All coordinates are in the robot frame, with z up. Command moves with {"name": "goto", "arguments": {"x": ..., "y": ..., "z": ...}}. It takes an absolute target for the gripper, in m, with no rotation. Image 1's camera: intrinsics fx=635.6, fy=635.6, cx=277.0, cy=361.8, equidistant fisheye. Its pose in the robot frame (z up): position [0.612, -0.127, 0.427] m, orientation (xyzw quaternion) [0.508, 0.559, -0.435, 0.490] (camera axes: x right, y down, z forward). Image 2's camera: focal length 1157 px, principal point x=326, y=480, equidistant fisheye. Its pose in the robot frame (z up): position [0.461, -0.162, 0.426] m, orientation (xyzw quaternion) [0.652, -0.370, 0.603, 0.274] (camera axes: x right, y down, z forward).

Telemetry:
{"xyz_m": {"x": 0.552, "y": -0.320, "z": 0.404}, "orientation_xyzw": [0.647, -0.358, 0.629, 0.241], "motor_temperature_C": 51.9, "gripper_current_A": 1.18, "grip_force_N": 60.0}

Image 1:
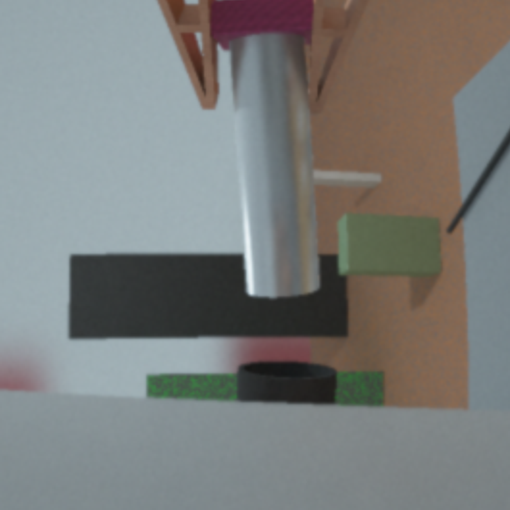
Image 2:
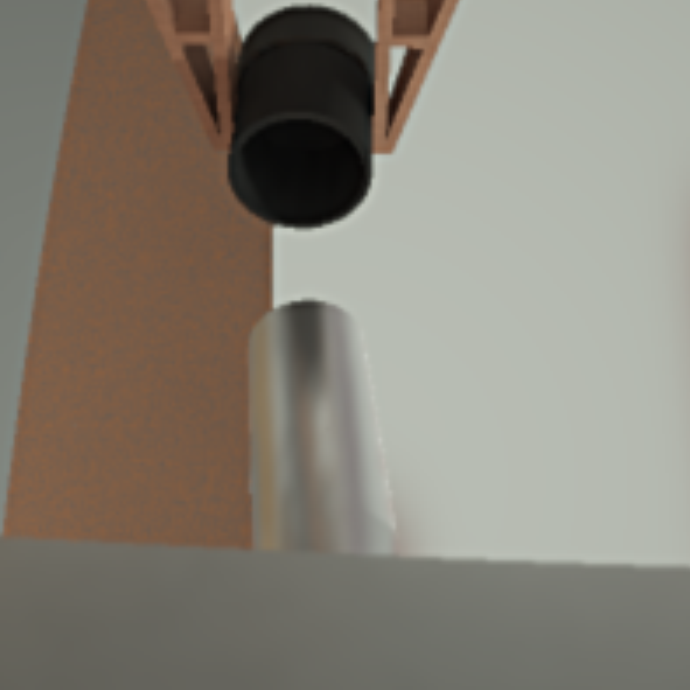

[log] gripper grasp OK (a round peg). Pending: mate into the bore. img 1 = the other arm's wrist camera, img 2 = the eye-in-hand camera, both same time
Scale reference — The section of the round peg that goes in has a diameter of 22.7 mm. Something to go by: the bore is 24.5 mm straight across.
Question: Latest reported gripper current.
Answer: 1.18 A

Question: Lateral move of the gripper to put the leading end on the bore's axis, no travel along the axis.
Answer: {"name": "goto", "arguments": {"x": 0.554, "y": -0.293, "z": 0.406}}
